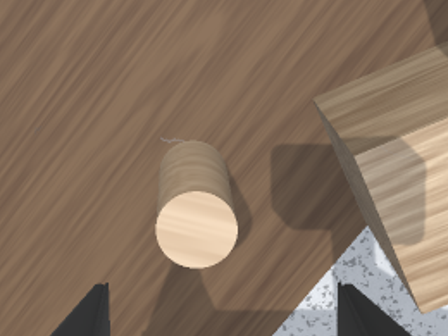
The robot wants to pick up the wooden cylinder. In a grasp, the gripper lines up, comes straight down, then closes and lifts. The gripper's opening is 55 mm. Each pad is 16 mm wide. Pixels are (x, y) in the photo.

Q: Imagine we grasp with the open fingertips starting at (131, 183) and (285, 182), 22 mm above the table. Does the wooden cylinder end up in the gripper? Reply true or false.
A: true
